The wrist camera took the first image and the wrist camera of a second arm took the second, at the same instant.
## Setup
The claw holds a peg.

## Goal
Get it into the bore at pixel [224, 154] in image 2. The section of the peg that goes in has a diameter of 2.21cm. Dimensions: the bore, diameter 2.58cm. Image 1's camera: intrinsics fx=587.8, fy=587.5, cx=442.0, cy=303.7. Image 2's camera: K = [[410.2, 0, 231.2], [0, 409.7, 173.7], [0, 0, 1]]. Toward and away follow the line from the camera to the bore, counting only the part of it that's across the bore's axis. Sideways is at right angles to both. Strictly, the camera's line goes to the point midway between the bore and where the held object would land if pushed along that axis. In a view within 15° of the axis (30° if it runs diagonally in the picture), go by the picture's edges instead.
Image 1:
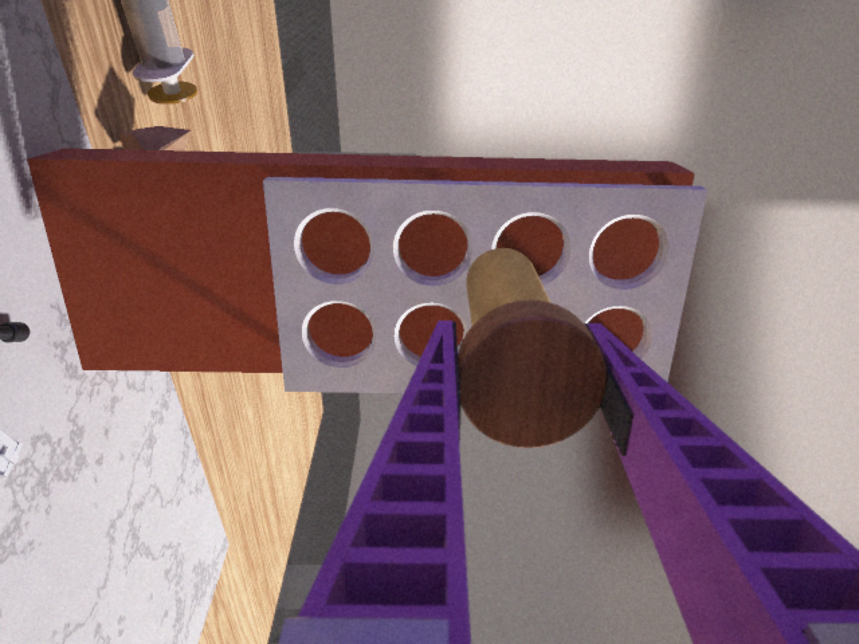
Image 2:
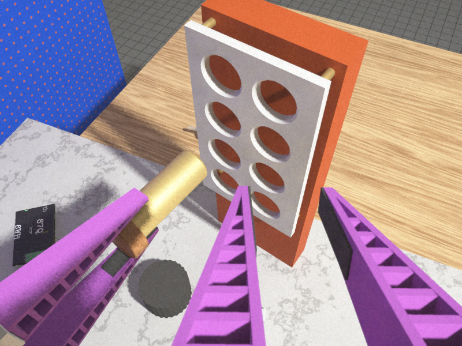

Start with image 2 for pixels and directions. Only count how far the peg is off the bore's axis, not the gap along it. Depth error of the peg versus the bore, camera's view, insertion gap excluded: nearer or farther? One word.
nearer

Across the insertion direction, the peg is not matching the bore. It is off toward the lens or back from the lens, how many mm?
Toward the lens, 19.3 mm.

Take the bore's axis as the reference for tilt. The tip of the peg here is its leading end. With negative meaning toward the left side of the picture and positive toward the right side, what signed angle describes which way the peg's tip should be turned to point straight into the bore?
-2°

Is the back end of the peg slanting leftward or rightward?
It slants leftward.

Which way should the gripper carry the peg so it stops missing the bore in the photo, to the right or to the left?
It should carry it to the right.

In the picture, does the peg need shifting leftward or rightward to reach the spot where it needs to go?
It needs shifting rightward.

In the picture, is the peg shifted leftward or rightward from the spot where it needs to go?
It's shifted leftward.
